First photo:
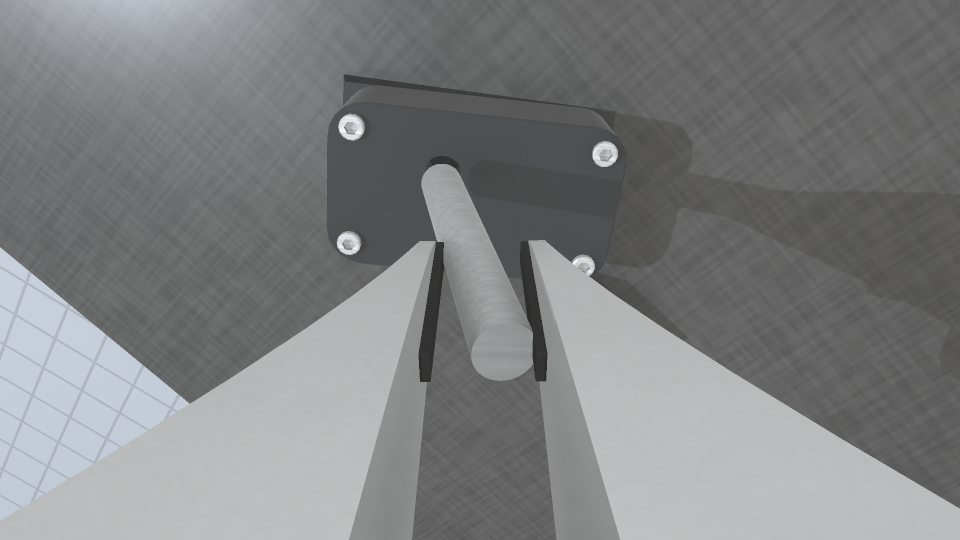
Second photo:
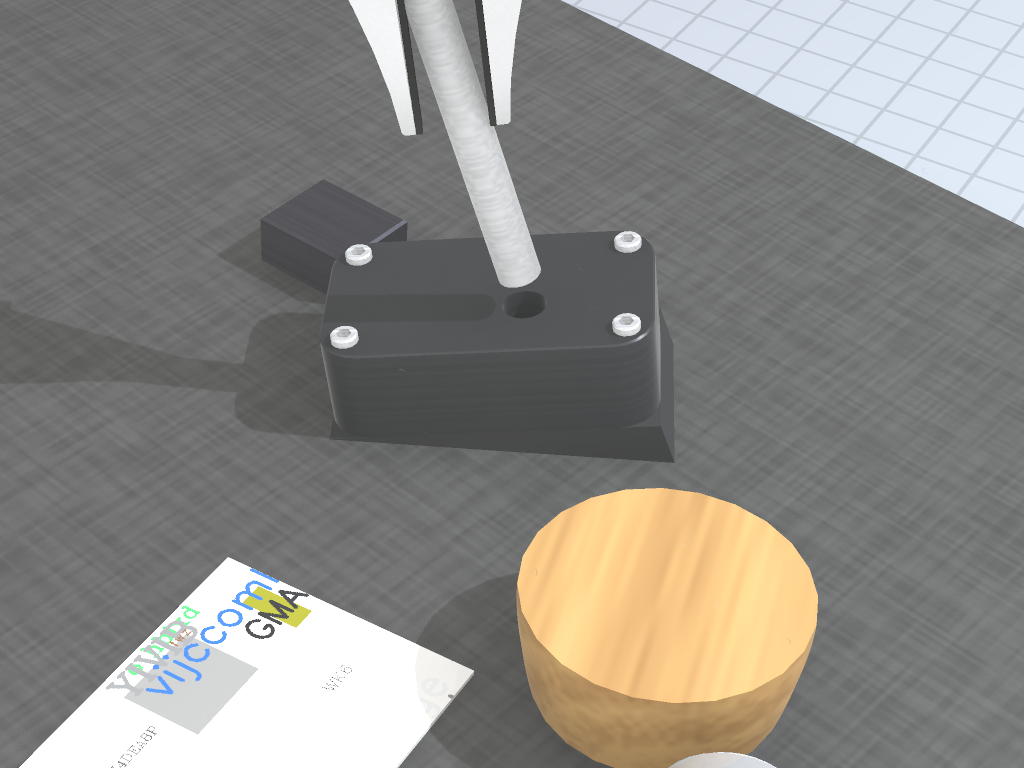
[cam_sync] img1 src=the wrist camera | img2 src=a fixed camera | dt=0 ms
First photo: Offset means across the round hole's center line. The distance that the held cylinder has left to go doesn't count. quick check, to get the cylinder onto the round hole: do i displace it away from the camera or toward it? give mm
away from the camera, 1 mm
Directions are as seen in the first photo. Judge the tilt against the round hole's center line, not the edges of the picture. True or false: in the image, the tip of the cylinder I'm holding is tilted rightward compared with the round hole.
False
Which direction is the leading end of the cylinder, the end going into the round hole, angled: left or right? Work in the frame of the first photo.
left
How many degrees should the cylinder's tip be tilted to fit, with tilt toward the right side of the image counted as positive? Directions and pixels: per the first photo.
10°
